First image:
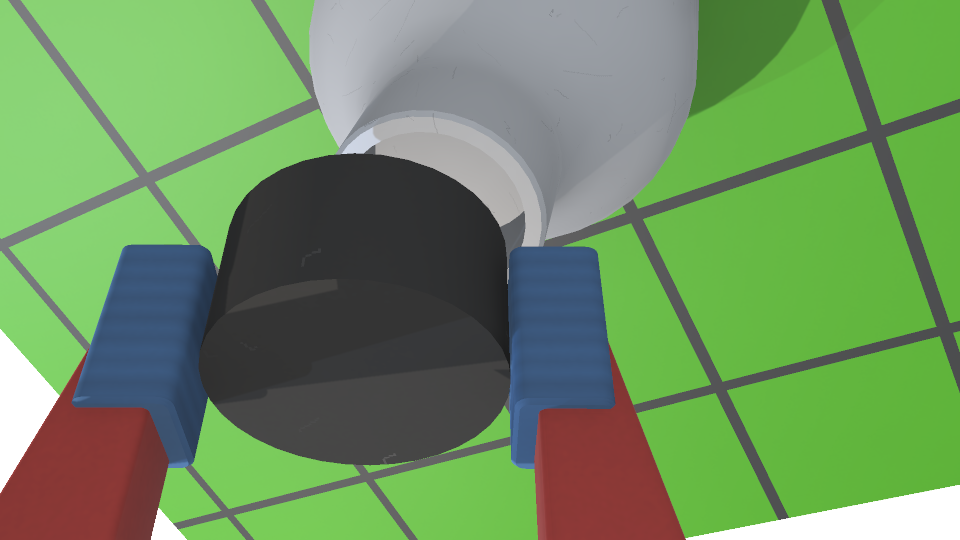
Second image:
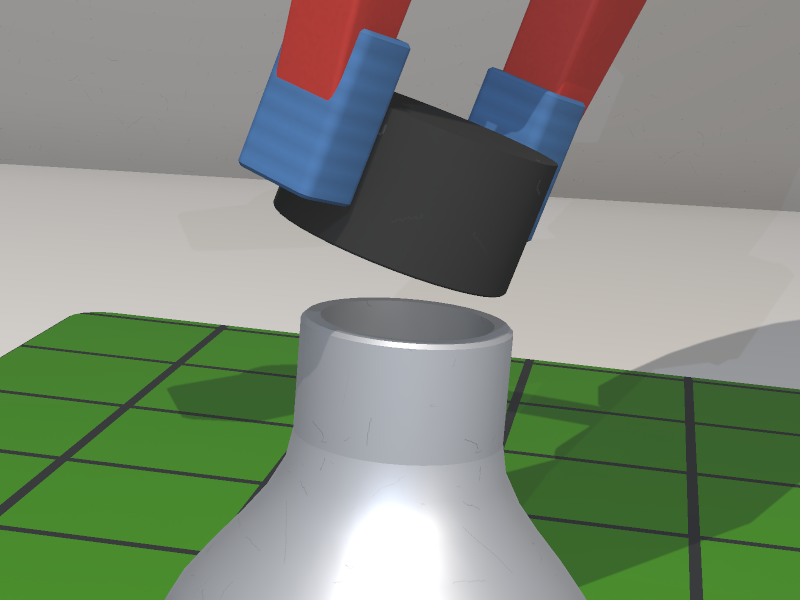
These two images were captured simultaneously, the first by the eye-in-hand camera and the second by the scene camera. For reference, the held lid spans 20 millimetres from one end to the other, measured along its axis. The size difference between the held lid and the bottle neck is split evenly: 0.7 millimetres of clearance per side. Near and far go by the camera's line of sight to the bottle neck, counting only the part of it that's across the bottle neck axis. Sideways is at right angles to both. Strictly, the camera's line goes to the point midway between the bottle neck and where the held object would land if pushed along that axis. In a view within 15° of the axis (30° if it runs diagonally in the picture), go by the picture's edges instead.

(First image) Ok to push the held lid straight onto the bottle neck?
Not yet. Tilt the held lid's tail end 15° left and 8° toward the camera, pivoting on its leading end. Move the held lid 5.3 mm right and 2.4 mm toward the camera. Then guide it straight on.
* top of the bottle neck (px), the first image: (432, 216)
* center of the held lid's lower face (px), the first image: (368, 257)
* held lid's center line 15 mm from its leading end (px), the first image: (359, 351)
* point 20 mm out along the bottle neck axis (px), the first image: (394, 303)
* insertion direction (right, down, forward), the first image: [0.19, -0.56, 0.81]
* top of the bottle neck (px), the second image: (407, 319)
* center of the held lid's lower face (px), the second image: (389, 248)
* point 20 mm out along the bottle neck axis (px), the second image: (418, 182)
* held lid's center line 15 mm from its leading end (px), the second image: (428, 148)
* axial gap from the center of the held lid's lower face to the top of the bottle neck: 11.1 mm
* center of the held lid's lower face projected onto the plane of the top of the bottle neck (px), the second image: (383, 324)
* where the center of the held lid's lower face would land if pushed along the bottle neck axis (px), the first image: (391, 212)
